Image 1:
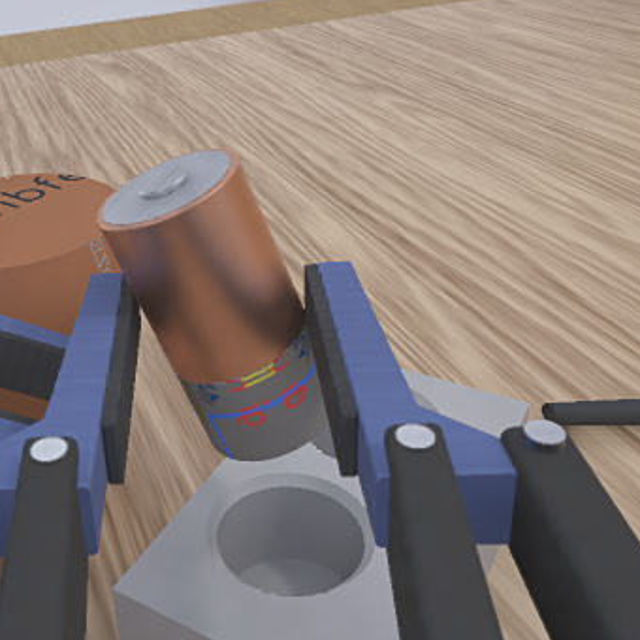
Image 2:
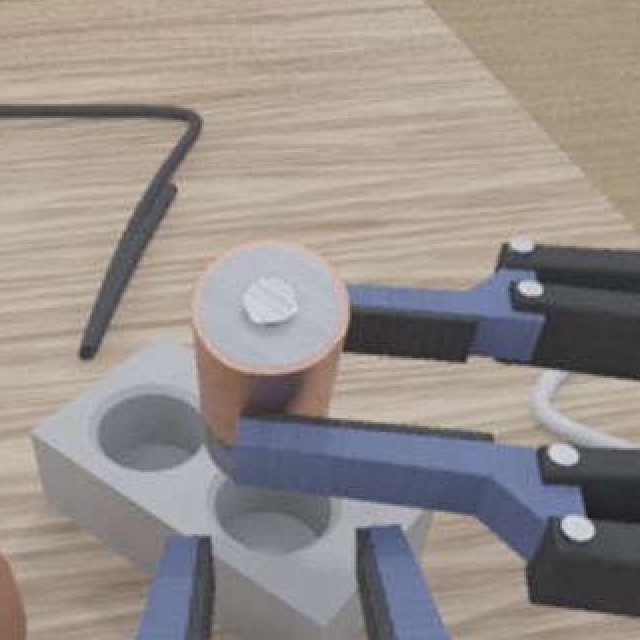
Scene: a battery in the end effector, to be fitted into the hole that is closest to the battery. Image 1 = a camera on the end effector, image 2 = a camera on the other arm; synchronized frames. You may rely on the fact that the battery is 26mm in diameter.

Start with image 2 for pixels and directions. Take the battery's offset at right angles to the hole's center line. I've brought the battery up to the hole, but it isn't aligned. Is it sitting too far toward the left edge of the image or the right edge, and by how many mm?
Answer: The left edge, 4 mm

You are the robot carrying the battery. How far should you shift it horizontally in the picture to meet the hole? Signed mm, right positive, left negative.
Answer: +4 mm

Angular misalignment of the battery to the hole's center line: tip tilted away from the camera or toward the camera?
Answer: away

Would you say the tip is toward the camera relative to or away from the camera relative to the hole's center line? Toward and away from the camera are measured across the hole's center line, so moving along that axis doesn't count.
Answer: toward

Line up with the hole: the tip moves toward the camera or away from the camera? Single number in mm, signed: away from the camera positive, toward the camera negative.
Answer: 2

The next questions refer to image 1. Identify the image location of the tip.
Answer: [273, 412]

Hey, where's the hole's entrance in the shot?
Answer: [289, 529]

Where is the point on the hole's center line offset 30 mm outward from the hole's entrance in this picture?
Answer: [286, 402]

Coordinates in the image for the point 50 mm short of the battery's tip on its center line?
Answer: [165, 185]

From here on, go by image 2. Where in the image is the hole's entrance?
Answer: [273, 500]

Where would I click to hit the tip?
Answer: [262, 432]

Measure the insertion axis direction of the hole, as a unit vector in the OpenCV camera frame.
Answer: [-0.01, 0.67, 0.75]

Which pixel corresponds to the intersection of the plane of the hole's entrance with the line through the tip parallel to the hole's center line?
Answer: [257, 506]

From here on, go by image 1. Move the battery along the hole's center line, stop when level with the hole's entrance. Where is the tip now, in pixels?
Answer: [276, 516]
